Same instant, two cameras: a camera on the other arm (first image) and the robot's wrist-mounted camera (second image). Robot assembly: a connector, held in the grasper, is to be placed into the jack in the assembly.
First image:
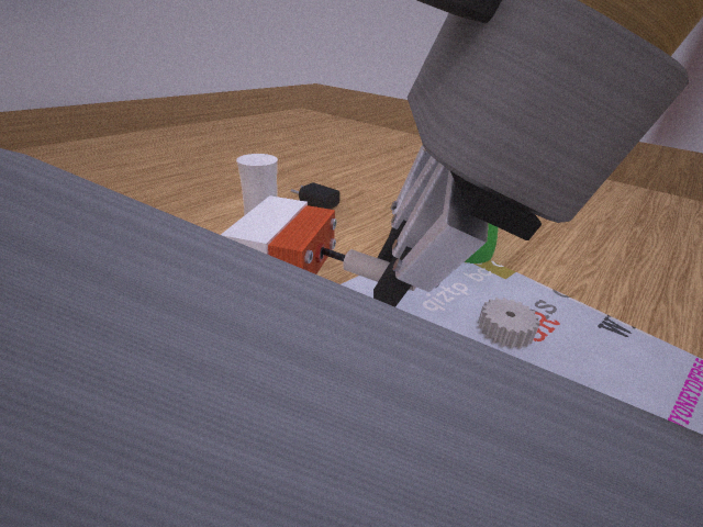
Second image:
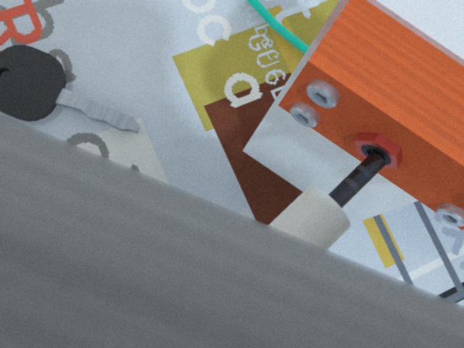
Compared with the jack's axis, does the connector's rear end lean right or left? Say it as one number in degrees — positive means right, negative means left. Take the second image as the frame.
-13.3

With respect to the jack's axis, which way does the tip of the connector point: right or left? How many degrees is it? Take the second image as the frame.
13.3° right

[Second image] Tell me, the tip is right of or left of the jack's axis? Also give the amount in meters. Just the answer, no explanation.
0.0009 m right

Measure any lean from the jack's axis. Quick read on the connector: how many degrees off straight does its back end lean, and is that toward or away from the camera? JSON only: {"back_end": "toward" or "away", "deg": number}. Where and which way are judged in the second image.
{"back_end": "toward", "deg": 1.8}

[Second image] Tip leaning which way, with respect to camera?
Away from the camera.
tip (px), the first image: (323, 251)
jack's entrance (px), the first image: (322, 253)
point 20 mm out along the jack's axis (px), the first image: (361, 260)
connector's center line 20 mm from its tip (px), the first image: (359, 263)
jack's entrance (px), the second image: (375, 154)
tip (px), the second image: (379, 157)
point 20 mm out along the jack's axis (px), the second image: (322, 243)
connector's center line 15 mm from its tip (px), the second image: (324, 211)
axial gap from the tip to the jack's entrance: 0.0004 m
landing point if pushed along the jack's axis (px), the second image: (380, 155)
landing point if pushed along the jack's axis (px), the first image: (322, 250)
